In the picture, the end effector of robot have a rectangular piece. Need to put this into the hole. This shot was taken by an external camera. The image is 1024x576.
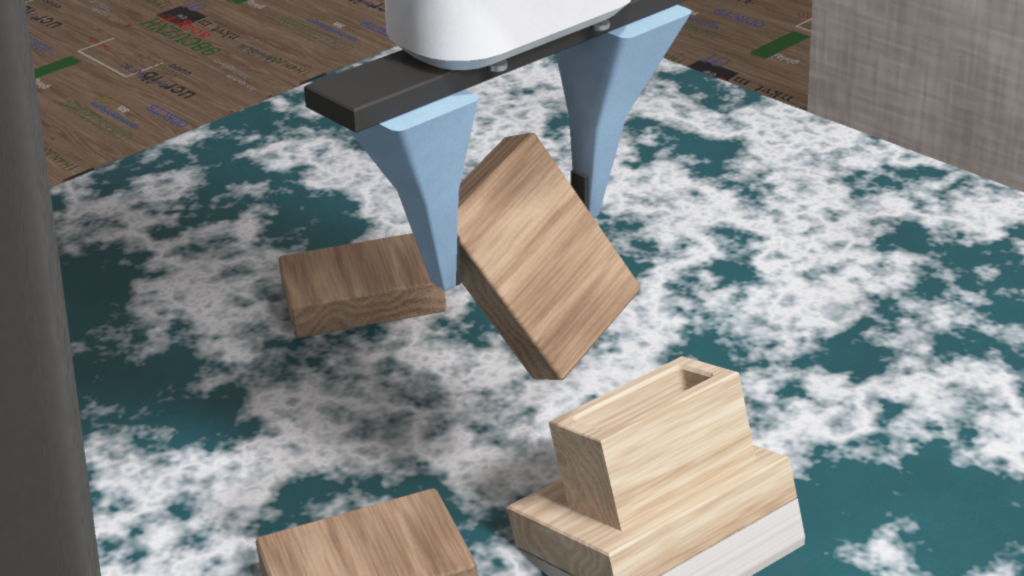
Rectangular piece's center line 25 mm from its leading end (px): (539, 265)
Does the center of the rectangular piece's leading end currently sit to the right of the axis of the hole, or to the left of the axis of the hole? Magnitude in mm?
11 mm left
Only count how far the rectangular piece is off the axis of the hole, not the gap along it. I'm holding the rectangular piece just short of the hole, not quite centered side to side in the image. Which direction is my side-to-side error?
Leftward.
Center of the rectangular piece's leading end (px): (588, 334)
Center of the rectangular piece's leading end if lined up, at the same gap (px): (626, 317)
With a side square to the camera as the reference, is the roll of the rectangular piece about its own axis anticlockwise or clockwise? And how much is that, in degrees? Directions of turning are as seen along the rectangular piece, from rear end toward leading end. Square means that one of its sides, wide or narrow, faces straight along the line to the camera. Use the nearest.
30 degrees anticlockwise
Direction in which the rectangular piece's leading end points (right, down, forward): [0.55, 0.75, 0.37]
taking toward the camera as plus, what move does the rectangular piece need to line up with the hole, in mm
-7 mm
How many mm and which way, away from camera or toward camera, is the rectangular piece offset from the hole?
7 mm toward the camera.
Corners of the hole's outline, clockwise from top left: (573, 417), (679, 365), (712, 375), (604, 429)
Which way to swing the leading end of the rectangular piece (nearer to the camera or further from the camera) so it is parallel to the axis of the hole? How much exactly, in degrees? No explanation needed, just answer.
7 degrees nearer
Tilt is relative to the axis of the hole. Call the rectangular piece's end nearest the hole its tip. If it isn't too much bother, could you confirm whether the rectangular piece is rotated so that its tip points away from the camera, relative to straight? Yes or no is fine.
Yes
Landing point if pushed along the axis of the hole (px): (607, 414)
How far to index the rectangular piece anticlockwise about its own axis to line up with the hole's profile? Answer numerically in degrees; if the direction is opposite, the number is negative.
-7
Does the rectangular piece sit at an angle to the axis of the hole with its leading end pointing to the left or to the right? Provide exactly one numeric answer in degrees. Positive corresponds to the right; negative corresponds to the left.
20
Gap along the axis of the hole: 24 mm
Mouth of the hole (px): (643, 396)
